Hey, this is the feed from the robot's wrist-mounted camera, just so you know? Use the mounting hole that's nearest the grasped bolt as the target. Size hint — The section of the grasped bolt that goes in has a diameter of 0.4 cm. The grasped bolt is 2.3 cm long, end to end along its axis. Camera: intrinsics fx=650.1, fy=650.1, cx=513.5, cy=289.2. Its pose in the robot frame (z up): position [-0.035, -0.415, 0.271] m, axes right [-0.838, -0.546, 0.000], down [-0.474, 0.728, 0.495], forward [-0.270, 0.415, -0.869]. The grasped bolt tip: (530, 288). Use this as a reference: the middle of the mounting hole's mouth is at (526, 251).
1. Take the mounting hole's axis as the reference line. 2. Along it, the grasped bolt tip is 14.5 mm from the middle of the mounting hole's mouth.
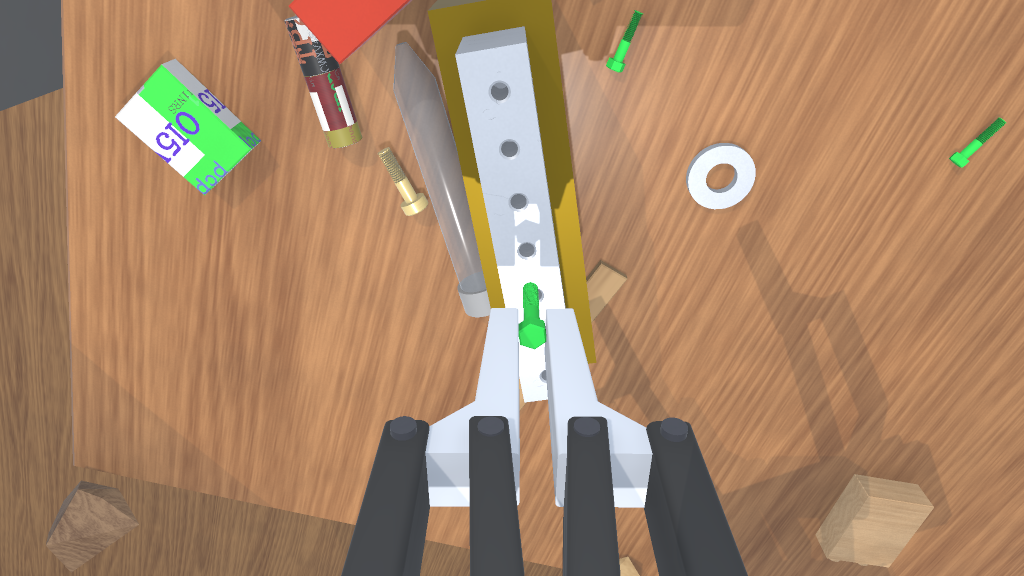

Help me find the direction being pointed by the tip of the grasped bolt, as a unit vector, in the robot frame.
[0.00, 0.00, -1.00]
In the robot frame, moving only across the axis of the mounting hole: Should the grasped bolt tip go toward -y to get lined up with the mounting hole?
Yes
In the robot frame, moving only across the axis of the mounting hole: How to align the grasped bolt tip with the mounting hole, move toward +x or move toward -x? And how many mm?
+x, 2.5 mm
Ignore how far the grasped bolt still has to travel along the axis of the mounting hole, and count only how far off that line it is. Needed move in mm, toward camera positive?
3.6 mm
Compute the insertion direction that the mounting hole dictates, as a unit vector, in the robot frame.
[0.00, 0.00, -1.00]
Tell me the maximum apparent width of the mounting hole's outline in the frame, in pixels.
16 px
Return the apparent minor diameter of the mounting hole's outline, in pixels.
14 px
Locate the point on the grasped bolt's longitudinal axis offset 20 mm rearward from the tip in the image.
(532, 331)
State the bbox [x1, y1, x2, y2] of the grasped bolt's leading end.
[522, 281, 538, 295]
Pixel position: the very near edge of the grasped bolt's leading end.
(530, 281)
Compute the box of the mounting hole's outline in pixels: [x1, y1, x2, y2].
[519, 244, 534, 258]
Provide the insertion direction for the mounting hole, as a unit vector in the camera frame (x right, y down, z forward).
[0.00, -0.49, 0.87]
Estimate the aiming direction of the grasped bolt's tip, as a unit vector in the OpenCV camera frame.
[0.00, -0.49, 0.87]
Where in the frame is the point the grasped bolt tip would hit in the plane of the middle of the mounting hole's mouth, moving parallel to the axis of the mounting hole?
(529, 262)
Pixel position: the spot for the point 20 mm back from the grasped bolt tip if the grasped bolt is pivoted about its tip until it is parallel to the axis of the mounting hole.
(532, 331)
